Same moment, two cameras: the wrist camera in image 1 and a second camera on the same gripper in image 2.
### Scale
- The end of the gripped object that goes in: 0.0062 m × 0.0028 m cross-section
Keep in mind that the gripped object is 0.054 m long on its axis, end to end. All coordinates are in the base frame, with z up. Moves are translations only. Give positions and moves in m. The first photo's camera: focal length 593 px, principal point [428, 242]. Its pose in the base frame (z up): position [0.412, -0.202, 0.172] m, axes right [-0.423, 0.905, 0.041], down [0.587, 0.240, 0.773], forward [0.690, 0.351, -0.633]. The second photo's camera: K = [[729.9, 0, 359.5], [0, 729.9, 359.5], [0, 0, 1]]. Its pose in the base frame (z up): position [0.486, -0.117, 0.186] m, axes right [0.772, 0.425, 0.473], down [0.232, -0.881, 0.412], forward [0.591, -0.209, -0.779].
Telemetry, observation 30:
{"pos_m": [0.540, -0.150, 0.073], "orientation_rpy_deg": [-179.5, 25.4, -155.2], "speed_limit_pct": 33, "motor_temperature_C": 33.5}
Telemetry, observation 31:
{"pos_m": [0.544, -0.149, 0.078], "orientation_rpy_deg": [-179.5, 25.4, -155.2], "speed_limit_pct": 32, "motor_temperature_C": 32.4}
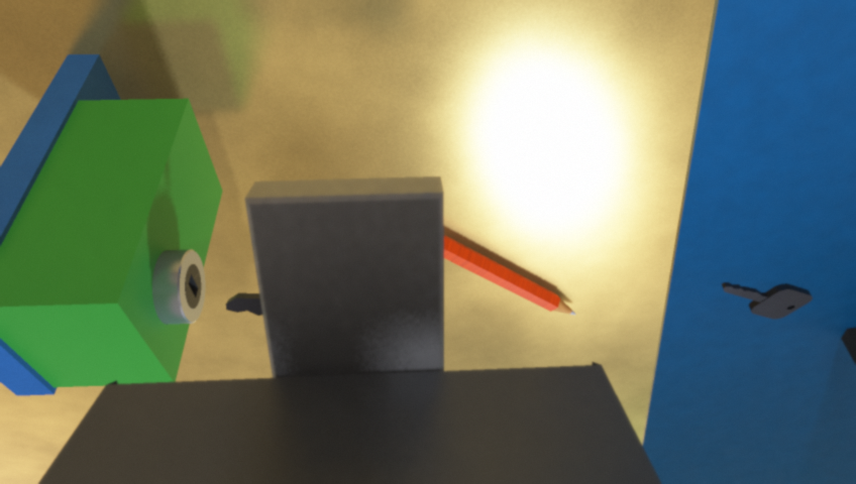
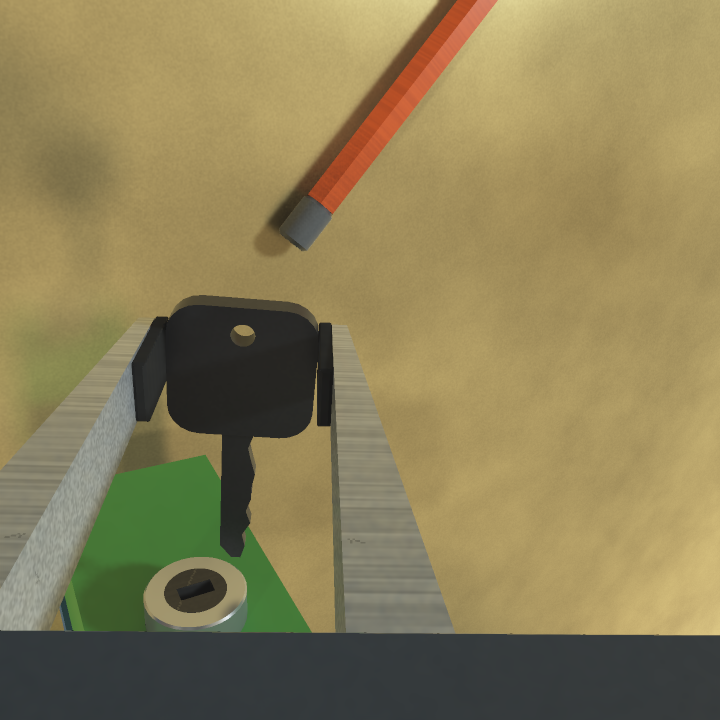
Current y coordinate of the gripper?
-0.149 m

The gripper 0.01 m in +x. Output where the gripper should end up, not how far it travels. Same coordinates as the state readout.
[0.554, -0.149, 0.078]

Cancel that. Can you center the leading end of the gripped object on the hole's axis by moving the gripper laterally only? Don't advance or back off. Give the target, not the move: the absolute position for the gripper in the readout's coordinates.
[0.537, -0.152, 0.077]
